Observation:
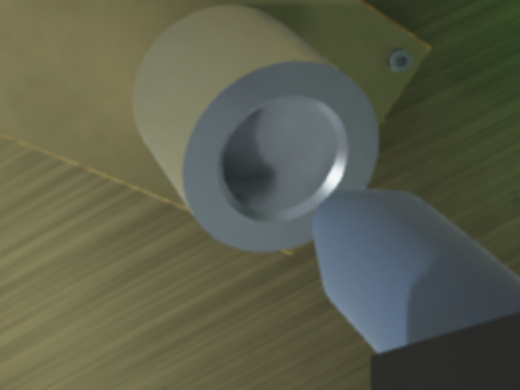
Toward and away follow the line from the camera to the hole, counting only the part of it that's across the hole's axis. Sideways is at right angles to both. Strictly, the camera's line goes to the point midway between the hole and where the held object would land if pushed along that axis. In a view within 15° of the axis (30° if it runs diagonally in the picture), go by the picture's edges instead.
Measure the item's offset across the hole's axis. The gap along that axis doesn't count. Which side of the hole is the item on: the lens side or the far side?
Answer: the lens side

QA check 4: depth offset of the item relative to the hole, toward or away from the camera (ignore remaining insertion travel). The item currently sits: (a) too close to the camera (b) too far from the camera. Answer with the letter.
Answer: a

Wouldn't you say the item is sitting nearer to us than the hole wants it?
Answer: Yes

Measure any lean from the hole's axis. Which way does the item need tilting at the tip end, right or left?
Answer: Right

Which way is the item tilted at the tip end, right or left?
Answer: Left

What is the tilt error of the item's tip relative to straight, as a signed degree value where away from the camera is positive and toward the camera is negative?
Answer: +4°

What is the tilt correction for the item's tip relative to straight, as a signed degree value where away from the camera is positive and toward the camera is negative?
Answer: -4°
